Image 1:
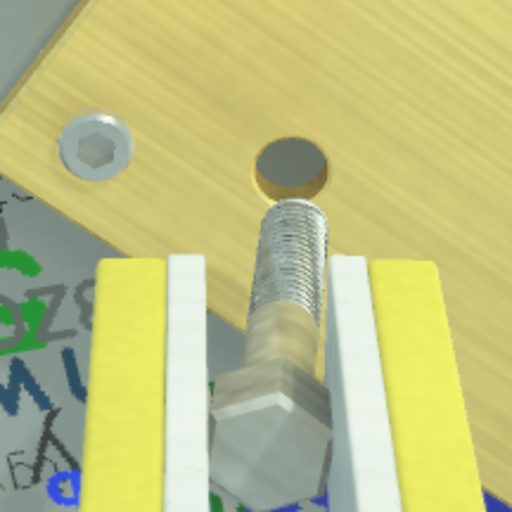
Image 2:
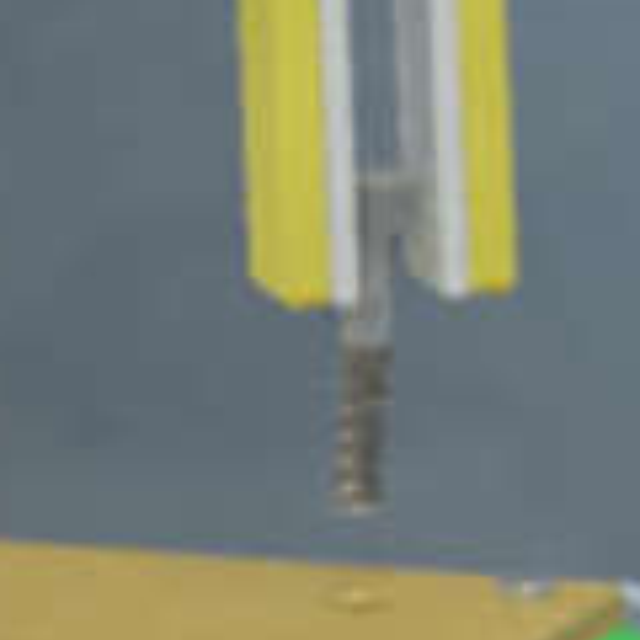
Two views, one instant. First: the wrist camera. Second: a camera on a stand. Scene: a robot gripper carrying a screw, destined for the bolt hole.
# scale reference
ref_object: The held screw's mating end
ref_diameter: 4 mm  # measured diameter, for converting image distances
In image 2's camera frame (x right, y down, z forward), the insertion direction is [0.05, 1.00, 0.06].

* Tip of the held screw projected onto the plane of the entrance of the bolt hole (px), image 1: (290, 173)

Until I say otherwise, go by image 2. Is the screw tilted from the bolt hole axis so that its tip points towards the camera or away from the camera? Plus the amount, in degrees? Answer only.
2° towards

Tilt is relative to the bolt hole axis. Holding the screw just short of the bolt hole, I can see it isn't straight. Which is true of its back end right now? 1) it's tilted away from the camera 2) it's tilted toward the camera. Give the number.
1

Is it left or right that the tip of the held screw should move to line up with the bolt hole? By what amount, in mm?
0.1 mm left
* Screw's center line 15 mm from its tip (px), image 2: (367, 300)
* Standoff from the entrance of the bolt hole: 7.1 mm
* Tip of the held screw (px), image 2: (357, 506)
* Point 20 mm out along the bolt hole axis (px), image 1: (306, 336)
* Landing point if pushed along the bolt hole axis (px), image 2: (361, 603)
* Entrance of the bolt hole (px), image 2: (361, 603)
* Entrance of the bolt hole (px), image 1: (291, 173)
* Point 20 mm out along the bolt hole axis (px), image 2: (349, 330)
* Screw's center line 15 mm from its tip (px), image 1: (278, 360)
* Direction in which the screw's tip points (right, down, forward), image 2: [-0.05, 1.00, 0.03]

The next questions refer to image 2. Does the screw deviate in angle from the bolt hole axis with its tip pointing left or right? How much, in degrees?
5° left

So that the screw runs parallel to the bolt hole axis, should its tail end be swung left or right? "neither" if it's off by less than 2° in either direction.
Left
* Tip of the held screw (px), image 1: (295, 226)
